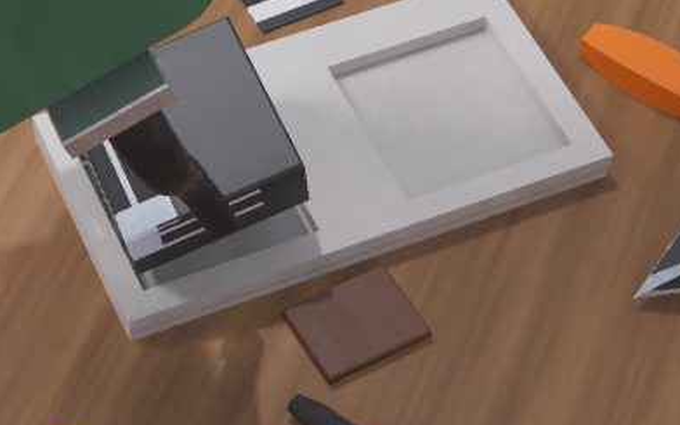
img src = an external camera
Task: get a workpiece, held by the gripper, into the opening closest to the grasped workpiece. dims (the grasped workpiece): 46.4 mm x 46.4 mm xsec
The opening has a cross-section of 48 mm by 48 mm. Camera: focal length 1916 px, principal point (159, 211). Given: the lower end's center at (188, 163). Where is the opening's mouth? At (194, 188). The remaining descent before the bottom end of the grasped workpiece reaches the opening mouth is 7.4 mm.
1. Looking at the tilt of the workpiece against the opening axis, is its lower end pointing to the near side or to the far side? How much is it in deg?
11° to the far side

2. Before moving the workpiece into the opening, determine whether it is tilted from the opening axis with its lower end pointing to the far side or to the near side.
Far side

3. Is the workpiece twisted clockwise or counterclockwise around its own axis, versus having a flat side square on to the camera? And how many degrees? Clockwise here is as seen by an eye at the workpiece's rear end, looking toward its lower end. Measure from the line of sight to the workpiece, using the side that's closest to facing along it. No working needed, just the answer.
9° counterclockwise

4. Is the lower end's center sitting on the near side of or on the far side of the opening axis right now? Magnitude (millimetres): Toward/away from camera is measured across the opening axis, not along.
2.6 mm to the far side

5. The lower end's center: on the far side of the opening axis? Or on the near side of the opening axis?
Far side

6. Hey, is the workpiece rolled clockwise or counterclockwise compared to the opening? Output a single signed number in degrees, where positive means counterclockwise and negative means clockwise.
0

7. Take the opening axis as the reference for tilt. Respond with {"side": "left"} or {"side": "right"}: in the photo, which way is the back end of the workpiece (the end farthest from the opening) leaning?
{"side": "left"}

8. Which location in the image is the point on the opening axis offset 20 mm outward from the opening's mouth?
(196, 140)

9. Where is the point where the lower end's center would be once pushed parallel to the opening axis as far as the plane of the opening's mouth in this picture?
(188, 180)

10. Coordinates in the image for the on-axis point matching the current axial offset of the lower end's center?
(195, 171)
